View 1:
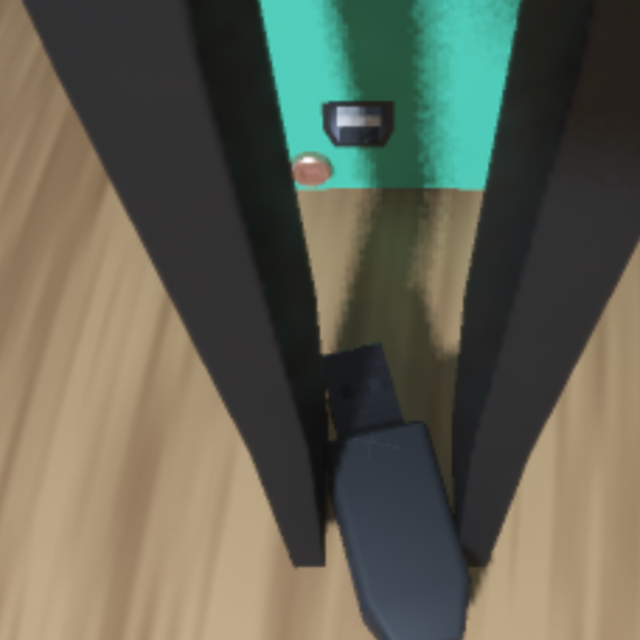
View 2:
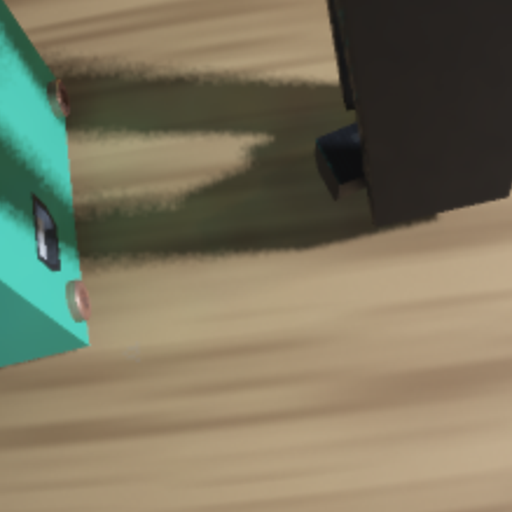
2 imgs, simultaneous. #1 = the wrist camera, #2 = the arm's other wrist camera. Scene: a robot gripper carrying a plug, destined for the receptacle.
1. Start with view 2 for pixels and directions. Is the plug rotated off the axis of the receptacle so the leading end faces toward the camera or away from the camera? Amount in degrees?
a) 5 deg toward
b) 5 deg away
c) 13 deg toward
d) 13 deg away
c
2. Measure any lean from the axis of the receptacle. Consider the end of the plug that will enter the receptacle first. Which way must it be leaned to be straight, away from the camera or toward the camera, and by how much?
Away from the camera, 13°
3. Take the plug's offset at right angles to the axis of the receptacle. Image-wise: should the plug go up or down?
Up
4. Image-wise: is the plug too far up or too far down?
Too far down
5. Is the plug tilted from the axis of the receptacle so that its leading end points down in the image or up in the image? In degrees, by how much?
down, 10 deg
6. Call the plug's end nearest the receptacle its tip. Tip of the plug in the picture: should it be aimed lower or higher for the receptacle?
higher
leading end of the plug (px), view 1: (349, 360)
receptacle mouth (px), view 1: (358, 124)
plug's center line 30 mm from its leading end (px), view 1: (410, 583)
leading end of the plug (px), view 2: (326, 174)
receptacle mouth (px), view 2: (46, 236)
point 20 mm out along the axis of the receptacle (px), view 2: (177, 203)
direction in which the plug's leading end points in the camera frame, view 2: [-0.87, 0.41, -0.27]
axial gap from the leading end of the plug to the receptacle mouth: 41 mm
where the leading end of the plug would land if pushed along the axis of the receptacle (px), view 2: (49, 241)
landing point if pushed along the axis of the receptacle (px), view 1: (355, 129)
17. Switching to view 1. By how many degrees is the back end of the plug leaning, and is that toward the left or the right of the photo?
15°, toward the right.
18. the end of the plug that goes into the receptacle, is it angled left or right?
left
